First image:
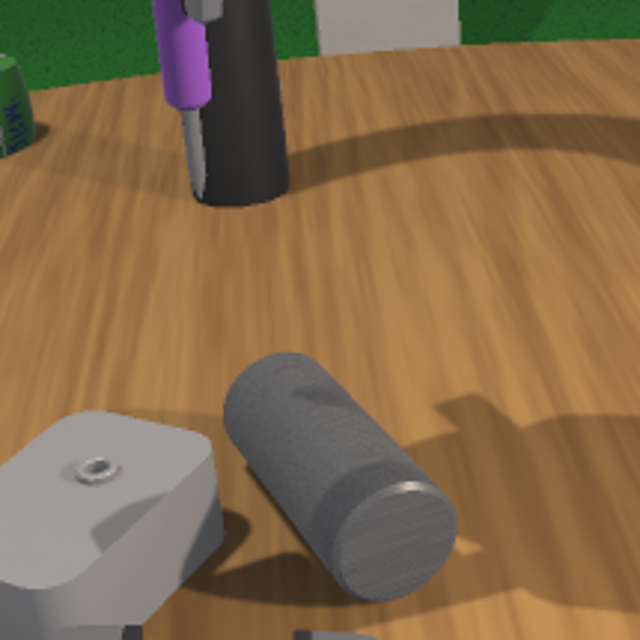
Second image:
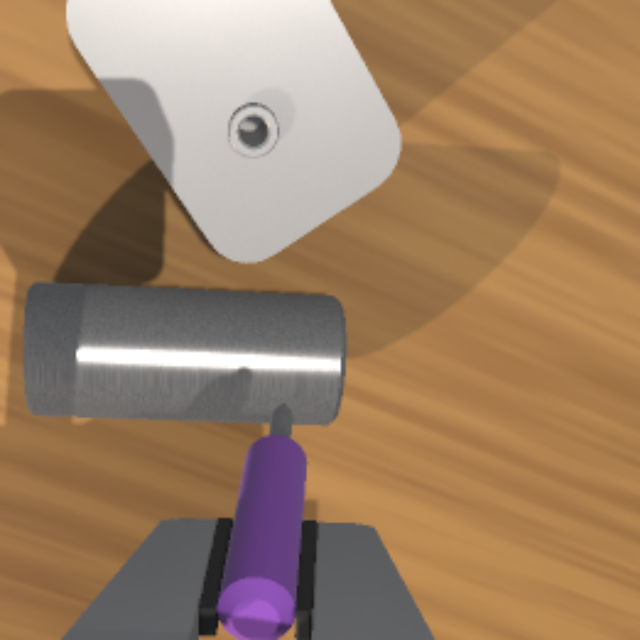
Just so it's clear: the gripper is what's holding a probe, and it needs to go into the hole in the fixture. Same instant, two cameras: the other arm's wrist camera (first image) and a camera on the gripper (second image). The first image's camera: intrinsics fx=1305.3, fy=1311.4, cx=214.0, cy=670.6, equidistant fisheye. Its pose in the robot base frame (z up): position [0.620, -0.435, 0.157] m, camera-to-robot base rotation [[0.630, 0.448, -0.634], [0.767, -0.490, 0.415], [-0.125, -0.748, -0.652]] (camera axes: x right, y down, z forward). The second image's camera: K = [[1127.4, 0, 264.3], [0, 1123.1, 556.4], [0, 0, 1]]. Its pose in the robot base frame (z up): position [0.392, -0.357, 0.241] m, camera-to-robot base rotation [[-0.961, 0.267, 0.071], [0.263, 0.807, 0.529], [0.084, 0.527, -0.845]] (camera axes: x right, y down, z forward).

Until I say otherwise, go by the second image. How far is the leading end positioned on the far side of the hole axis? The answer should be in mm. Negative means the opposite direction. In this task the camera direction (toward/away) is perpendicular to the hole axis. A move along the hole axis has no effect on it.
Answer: 34.5
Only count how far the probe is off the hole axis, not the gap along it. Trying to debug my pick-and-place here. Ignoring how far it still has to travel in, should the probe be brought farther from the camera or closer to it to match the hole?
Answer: Closer
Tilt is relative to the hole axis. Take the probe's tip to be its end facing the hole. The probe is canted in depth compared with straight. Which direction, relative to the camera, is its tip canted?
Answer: Away from the camera
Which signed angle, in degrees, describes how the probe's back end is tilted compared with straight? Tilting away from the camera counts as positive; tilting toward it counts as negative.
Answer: -4°
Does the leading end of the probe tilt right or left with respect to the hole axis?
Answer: right
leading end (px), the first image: x=200, y=198
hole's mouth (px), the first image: x=96, y=465
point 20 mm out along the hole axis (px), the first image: x=81, y=392
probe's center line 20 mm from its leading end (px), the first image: x=190, y=118
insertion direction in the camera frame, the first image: [0.12, 0.75, 0.65]
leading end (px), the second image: x=284, y=403
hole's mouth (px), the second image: x=254, y=132
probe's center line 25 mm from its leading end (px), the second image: x=276, y=462
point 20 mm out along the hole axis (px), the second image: x=262, y=153
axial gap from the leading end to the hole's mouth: 57.5 mm
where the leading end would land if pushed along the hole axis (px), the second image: x=258, y=298
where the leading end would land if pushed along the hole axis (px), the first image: x=230, y=417
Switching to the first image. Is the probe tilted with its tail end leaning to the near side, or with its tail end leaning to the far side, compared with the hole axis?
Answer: near side
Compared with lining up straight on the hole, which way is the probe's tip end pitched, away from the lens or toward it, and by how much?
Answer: Away from the lens, 9°
